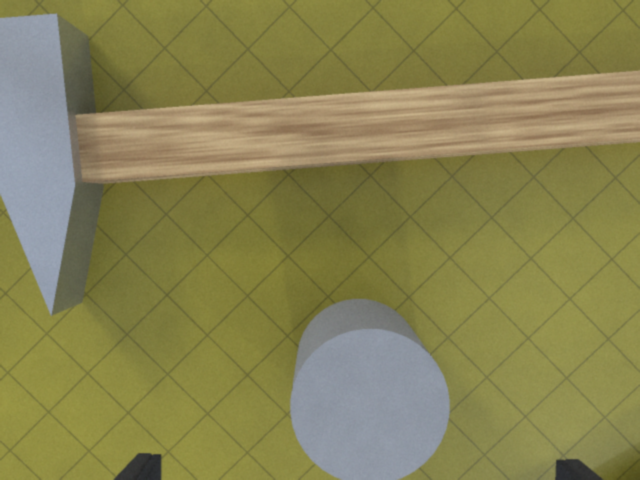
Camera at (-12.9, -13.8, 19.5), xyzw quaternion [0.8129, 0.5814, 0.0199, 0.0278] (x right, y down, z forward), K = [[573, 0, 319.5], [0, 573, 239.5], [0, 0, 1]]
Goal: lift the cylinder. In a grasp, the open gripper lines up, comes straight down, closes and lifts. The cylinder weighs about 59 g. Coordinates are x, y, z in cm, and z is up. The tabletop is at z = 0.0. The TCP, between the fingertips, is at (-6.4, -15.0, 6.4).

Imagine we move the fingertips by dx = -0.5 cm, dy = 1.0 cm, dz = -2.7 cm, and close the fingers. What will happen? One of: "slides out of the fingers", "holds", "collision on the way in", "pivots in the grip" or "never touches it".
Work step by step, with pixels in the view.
Open fingertips: (213, 401) and (542, 406)
Their height above the table: 3.7 cm
Way in: clear.
The fingers overlap it by 0.9 cm from their tips.
Width at the pads: 4.1 cm
Once gripped, the pads press on it head-on.
Weight: about 59 g
Center of mass: (363, 380), 0.2 cm horizontally from the middle of where it's gripped
The pads can hold that.
Answer: holds

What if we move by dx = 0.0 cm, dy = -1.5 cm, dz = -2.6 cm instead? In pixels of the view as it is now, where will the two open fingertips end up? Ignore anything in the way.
(136, 448) and (465, 452)
